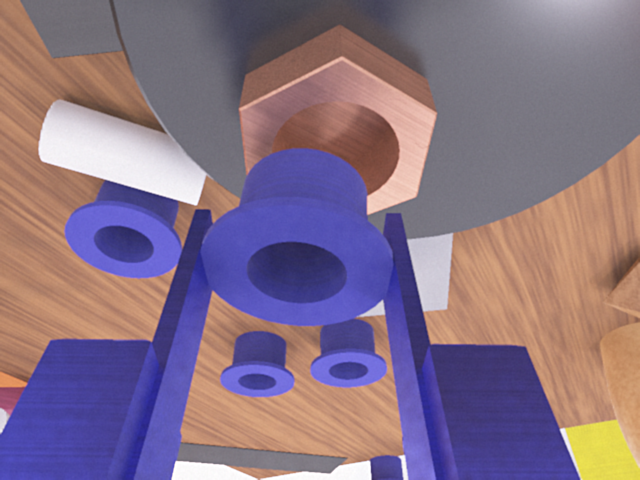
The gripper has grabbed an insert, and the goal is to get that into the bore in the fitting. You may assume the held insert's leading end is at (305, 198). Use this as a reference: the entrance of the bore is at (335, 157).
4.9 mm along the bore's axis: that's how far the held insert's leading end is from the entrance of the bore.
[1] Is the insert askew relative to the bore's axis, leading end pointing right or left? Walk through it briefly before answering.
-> Leading end at (305, 198)
20 mm back along its center line: (297, 271)
If it were straight, that would be at (303, 271)
The difference has a component of 6.0 px left
At about 5.32 px/mm, that's 6.0 / 5.32 = 1.1 mm
Its back end leans asin(1.1 / 20) = 3° that way, so its leading end points right
Final answer: Right

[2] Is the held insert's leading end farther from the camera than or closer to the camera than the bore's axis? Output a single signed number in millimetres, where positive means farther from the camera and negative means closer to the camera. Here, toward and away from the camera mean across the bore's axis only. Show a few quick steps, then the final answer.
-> Leading end at (305, 198), bore at (335, 157)
Gap along the axis ≈ 4.9 mm
Pushed straight in, it lands at (305, 183)
Its miss has a component of 25.5 px farther from the camera
Scale that way ≈ 3.55 px/mm
Offset = 25.5 / 3.55 = 7.2 mm
Final answer: 7.2

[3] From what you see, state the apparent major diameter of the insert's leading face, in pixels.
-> 124 px

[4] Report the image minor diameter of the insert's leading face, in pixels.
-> 90 px

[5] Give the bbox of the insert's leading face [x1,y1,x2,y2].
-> [243, 148, 367, 239]

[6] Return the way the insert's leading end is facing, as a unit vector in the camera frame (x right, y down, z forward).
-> [0.05, -0.75, 0.66]
